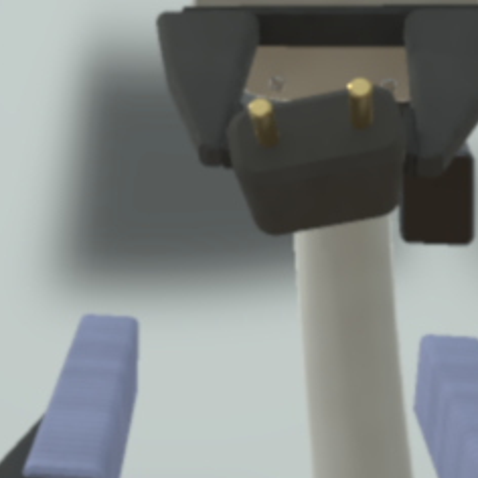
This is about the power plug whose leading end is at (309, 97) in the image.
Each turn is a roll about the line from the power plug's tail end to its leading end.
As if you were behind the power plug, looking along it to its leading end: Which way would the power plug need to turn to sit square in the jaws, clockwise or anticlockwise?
Anticlockwise
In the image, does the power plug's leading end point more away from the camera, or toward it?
Toward
